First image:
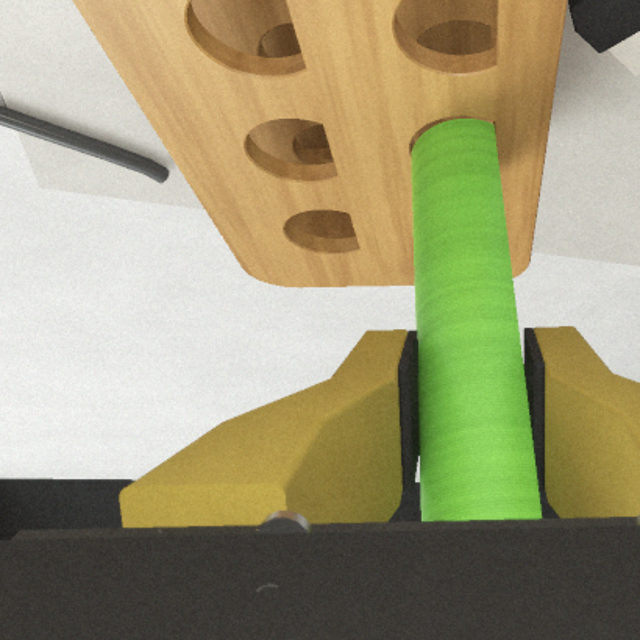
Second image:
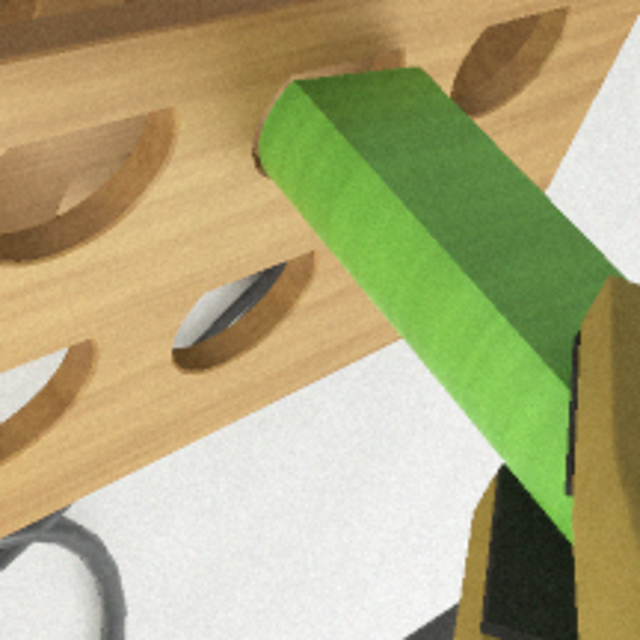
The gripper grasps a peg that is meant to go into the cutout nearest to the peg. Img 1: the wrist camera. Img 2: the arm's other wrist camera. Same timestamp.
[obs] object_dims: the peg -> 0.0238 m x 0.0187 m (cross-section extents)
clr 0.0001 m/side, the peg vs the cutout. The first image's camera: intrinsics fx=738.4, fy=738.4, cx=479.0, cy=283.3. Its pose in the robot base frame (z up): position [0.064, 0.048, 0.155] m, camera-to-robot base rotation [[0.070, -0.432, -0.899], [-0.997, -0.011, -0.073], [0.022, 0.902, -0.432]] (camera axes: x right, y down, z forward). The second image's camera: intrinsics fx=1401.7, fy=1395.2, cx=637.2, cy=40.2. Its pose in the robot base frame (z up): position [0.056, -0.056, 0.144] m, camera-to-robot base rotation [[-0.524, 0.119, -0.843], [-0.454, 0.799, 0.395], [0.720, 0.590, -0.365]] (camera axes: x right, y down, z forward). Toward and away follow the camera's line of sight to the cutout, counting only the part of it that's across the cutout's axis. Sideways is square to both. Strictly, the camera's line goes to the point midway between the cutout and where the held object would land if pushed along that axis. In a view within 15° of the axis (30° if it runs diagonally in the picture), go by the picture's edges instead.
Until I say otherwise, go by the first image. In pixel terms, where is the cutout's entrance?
[463, 150]
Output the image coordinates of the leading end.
[463, 158]
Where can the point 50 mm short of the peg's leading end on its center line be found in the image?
[480, 350]
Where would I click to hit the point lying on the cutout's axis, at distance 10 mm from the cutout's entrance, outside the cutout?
[463, 187]
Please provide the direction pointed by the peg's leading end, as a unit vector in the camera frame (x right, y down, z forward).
[-0.07, -0.82, 0.57]
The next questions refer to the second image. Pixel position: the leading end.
[343, 115]
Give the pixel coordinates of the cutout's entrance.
[332, 105]
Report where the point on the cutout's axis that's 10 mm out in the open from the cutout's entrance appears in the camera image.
[383, 153]
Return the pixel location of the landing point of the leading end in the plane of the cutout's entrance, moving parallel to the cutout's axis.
[332, 105]
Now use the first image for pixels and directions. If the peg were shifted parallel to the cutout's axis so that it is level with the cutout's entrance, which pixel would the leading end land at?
[463, 150]
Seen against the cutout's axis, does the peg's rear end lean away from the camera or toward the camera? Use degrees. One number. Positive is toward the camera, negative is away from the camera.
+9
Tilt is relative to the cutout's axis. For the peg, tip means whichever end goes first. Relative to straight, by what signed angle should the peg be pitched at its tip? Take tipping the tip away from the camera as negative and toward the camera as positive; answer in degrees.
+9°
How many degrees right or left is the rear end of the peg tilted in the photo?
3° right.
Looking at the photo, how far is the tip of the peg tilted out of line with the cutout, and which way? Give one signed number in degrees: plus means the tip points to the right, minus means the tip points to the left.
-3°
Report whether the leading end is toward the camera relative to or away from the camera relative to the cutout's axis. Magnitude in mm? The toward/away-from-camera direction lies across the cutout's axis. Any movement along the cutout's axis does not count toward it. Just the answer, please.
0 mm
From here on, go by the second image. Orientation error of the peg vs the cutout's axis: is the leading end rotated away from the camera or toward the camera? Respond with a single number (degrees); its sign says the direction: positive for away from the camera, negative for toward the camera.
+9
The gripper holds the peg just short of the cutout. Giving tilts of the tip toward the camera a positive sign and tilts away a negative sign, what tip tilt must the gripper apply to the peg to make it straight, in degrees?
+9°
